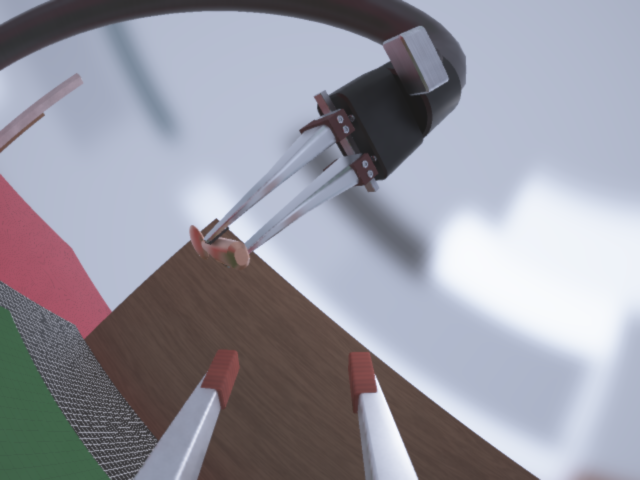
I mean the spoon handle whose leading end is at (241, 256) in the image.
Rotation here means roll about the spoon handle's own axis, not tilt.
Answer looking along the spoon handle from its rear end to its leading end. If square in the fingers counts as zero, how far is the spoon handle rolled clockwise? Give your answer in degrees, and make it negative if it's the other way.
-18.2
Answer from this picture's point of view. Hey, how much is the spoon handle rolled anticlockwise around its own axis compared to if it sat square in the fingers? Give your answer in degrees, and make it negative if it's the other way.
-18.2
